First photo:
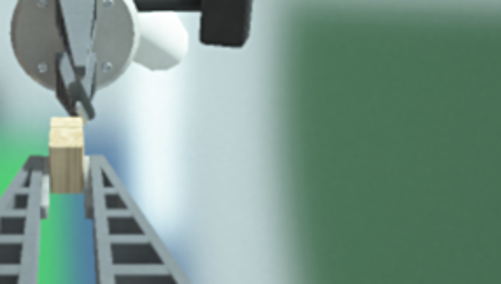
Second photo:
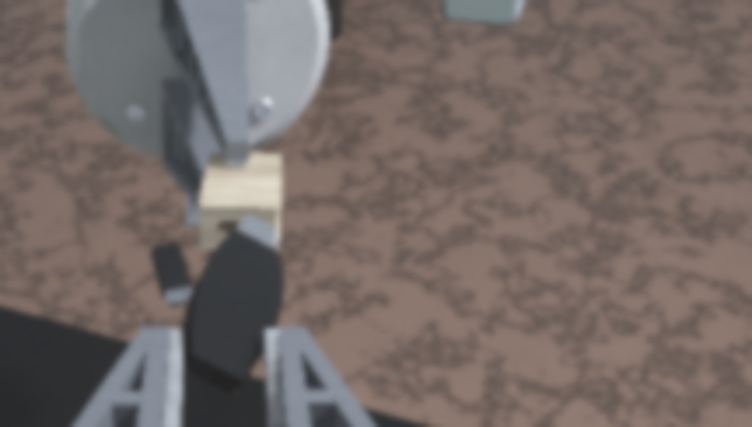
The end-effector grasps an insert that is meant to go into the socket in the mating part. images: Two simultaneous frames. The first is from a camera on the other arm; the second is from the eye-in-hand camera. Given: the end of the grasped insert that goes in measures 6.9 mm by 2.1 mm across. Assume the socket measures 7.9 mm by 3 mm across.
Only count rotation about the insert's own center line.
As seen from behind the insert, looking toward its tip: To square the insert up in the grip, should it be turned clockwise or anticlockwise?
Anticlockwise

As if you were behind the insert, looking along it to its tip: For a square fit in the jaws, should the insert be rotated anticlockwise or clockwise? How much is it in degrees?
26.1° anticlockwise

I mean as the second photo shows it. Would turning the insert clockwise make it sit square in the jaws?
No

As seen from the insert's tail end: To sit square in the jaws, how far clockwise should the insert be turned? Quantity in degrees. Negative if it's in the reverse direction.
-26.1
